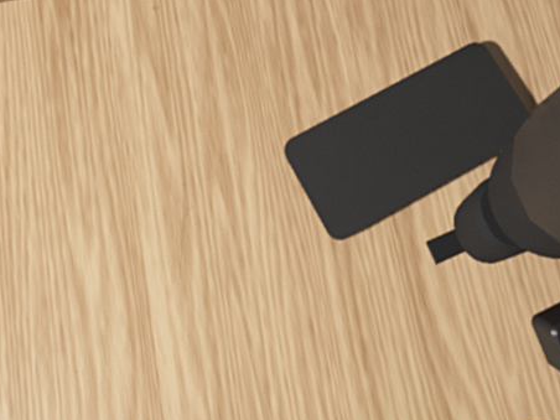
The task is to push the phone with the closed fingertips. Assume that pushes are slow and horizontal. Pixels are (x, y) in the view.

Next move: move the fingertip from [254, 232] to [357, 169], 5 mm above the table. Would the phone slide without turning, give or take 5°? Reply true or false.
true
